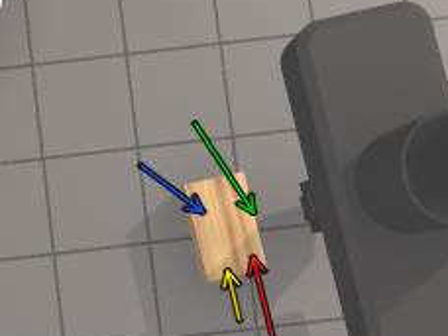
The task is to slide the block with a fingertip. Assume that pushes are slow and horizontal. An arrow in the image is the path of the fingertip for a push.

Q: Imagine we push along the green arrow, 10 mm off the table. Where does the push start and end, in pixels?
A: From [194, 123] to [253, 212]

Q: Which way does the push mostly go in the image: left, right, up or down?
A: down

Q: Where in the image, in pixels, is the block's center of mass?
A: [222, 227]

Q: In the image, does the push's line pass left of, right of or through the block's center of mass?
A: Right of it

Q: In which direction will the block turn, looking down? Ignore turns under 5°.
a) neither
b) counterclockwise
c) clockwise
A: c
